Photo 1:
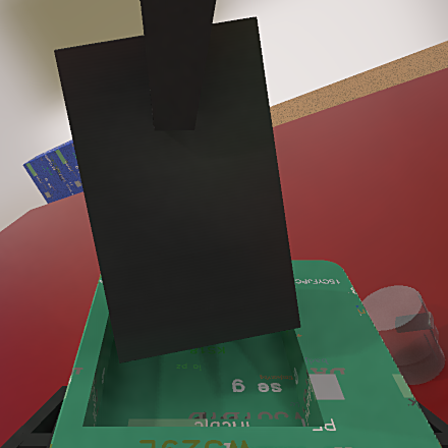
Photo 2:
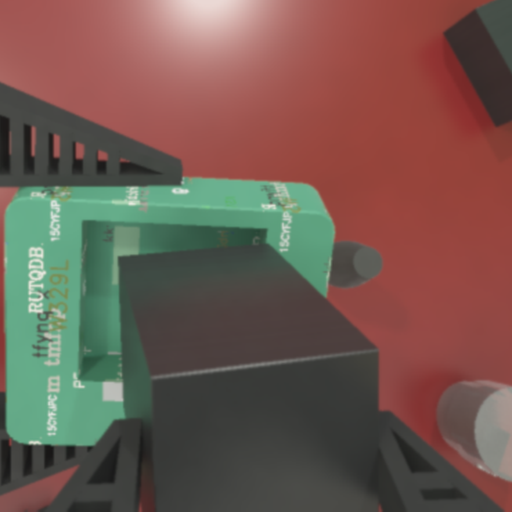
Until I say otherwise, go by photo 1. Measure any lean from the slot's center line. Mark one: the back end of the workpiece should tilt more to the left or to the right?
right

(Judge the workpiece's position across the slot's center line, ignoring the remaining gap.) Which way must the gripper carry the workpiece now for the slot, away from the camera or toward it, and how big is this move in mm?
Toward the camera, 6.3 mm.

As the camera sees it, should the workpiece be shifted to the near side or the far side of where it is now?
the near side

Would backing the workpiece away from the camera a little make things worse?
Yes

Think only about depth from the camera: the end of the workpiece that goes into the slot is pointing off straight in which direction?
Toward the camera

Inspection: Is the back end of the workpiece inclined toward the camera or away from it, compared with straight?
The back end is inclined 8.5° away from the camera.

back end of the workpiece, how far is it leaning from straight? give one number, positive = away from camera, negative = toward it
+8.5°

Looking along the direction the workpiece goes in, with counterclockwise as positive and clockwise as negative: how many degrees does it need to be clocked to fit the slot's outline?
-4.2°
